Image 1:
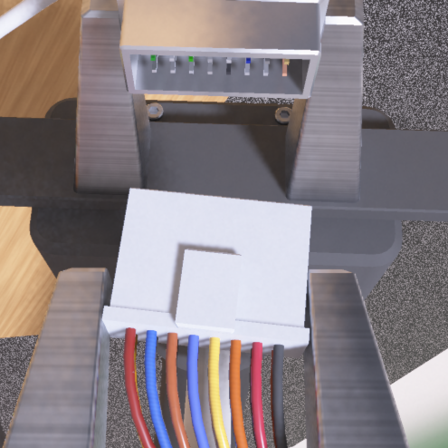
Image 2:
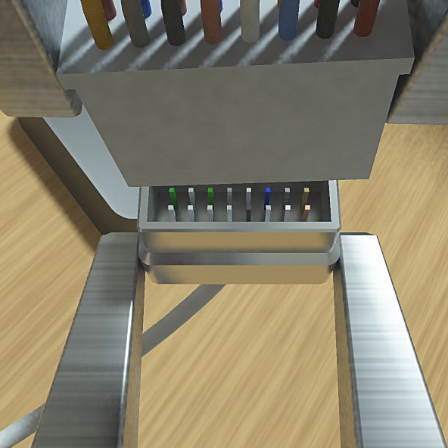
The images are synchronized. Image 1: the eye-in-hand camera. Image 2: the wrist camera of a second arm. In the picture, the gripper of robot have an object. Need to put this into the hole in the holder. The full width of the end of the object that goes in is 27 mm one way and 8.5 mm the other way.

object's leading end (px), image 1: (219, 208)
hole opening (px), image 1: (219, 75)
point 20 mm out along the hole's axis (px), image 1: (214, 188)
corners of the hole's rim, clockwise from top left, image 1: (129, 54), (310, 59), (302, 94), (135, 89)
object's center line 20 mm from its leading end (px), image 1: (205, 333)
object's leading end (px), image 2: (247, 151)
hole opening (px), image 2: (239, 194)
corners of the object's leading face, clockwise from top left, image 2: (134, 124), (362, 115), (368, 180), (129, 188)
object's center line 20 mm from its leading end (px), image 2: (232, 30)
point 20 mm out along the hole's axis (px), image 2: (239, 122)
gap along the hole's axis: 21 mm
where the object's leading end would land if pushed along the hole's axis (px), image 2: (245, 222)
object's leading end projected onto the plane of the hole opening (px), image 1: (224, 92)
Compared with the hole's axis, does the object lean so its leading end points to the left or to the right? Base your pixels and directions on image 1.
right
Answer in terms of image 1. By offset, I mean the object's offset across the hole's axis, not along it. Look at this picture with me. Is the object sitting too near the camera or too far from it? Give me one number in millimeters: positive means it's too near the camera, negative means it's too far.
-5 mm
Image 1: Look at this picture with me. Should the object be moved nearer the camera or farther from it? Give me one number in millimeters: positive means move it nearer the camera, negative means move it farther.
+5 mm
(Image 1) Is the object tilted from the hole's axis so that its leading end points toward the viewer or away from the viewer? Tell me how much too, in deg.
away, 0.5°
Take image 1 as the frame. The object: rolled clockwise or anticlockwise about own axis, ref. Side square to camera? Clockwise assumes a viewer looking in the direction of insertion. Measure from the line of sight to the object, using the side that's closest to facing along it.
anticlockwise
